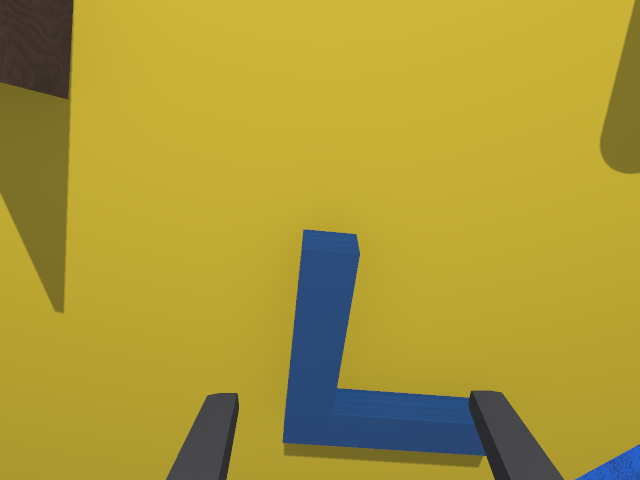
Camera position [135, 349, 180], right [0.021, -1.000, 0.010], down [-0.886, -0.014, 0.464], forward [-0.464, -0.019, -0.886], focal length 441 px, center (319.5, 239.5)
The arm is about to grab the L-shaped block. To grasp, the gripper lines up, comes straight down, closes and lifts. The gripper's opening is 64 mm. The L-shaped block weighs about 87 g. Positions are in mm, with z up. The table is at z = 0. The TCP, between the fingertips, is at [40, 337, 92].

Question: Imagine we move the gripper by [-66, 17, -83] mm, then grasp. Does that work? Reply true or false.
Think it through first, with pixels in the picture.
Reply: Open fingertips: [238, 364] and [363, 363]
Their height above the table: 9 mm
Way in: clear.
The fingers overlap it by 10 mm from their tips.
Width at the pads: 24 mm
Once gripped, the pads press on it head-on.
Weight: about 87 g
Center of mass: [362, 382], 29 mm horizontally from the middle of where it's gripped
The pads can hold that.
Answer: true
